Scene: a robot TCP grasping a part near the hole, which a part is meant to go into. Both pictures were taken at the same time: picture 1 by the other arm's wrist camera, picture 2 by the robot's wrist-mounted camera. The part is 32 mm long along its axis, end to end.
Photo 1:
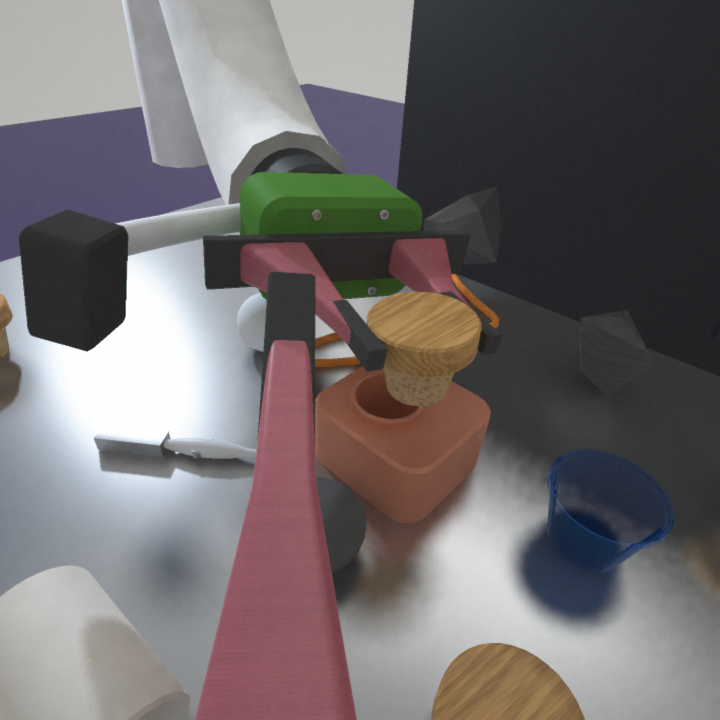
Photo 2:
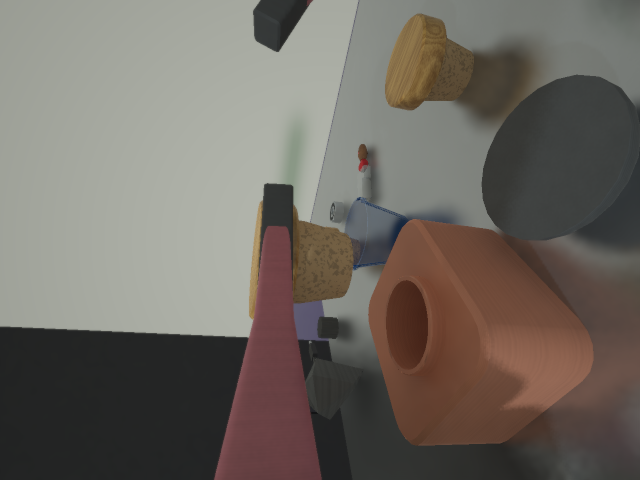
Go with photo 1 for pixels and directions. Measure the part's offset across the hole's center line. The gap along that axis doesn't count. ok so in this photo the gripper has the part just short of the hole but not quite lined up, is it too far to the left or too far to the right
too far to the right
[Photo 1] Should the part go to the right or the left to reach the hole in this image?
The left
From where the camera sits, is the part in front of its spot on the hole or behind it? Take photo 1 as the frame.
in front
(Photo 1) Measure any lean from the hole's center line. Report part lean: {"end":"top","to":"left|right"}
{"end":"top","to":"left"}
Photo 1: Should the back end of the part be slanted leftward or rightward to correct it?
It should be slanted rightward.
